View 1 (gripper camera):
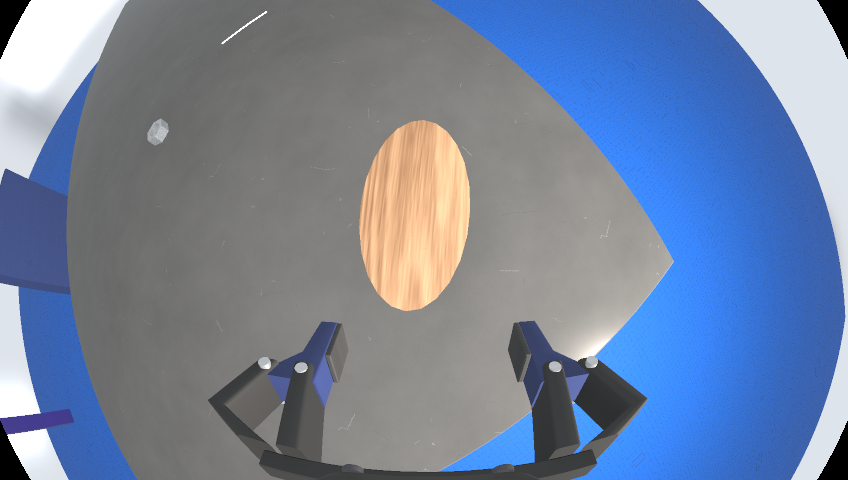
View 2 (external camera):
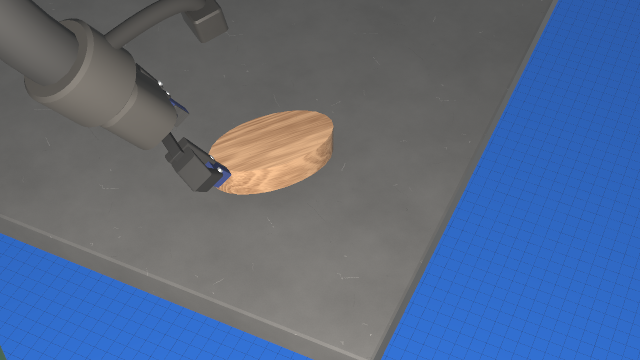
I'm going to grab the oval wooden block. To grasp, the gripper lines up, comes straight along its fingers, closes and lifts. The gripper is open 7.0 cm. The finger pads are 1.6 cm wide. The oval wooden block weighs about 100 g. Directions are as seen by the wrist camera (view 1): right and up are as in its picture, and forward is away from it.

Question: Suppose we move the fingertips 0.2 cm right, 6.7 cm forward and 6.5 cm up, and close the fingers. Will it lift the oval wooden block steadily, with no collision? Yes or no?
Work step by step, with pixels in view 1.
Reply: Open fingertips: [375, 202] and [484, 202]
Their height above the table: 1.1 cm
Way in: a finger hits the oval wooden block at [359, 230].
Answer: No
